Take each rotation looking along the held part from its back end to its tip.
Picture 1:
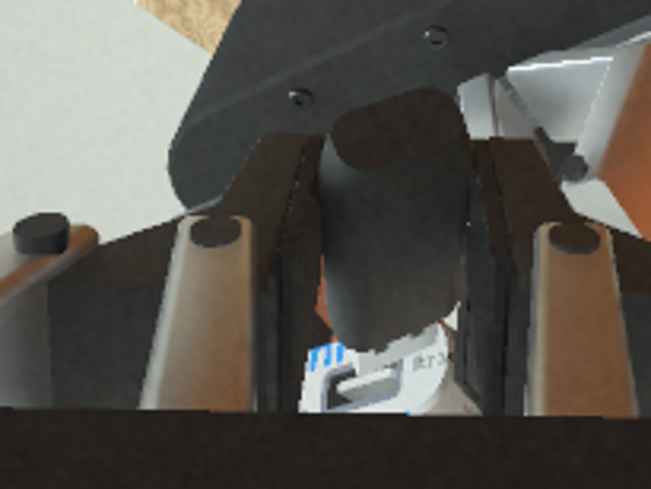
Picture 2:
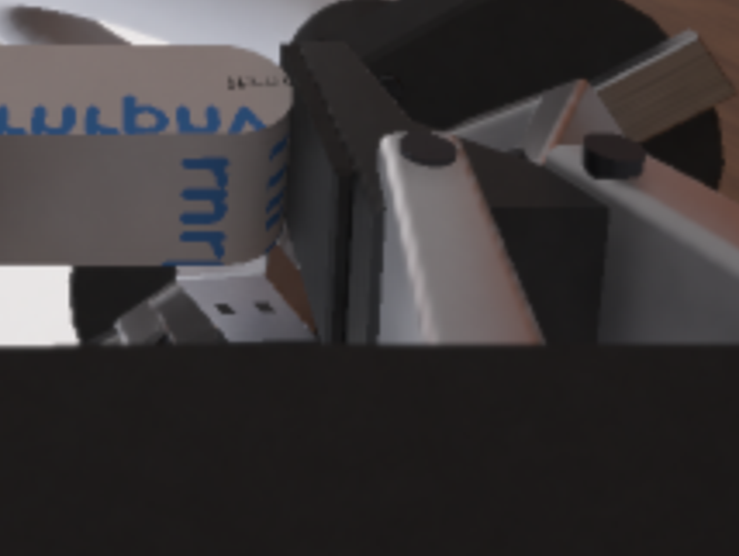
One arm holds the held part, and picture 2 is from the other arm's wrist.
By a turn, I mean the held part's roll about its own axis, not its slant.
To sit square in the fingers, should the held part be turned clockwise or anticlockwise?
Clockwise
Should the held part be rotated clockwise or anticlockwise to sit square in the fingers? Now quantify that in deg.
Clockwise, 25°
